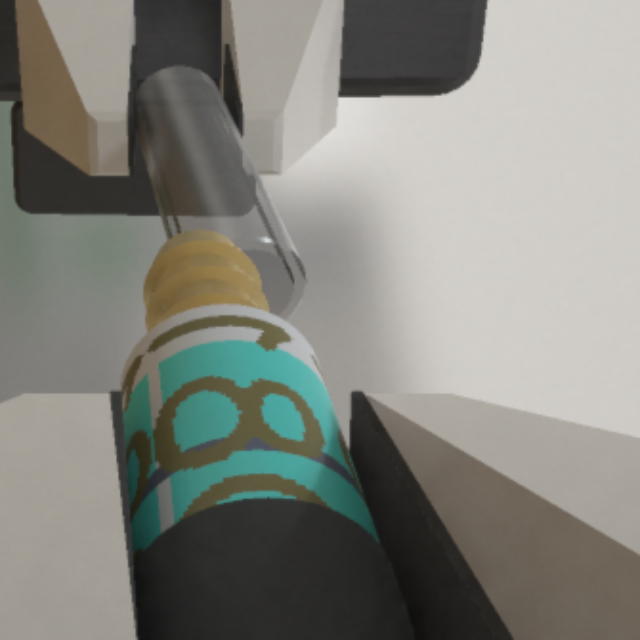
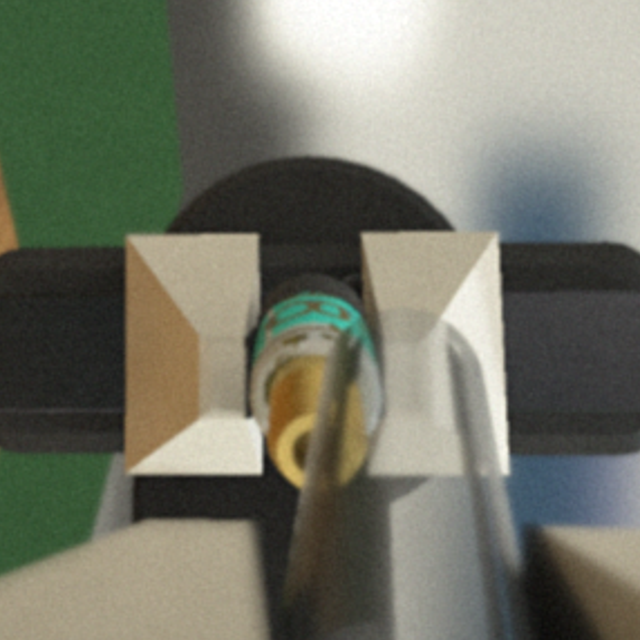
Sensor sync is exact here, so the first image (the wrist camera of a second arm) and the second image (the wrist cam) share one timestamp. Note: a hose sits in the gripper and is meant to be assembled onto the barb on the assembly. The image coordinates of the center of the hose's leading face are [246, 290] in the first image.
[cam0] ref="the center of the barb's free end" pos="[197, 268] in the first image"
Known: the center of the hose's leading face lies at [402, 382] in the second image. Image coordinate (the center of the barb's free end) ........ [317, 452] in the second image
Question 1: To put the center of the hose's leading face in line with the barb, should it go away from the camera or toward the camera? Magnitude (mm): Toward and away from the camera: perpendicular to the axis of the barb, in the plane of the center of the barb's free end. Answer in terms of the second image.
Away, 11 mm
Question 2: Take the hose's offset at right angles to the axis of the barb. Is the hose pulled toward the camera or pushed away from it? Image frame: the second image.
pulled
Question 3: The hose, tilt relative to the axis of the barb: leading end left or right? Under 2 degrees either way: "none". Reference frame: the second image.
Right
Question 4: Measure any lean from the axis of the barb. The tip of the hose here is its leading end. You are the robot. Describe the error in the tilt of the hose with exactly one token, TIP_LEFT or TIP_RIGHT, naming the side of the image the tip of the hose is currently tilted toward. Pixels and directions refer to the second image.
TIP_RIGHT
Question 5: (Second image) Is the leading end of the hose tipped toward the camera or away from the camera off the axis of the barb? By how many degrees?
Toward, 3 degrees
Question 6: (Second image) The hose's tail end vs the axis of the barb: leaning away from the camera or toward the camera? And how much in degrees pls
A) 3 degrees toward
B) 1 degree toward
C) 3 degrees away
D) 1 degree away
C
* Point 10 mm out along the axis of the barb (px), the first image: [187, 209]
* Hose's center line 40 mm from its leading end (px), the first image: [179, 113]
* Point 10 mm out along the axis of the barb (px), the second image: [319, 499]
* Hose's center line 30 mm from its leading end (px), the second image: [403, 596]
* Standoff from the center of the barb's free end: 14 mm
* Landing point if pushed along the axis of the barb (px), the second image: [389, 333]
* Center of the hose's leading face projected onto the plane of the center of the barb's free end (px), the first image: [268, 378]
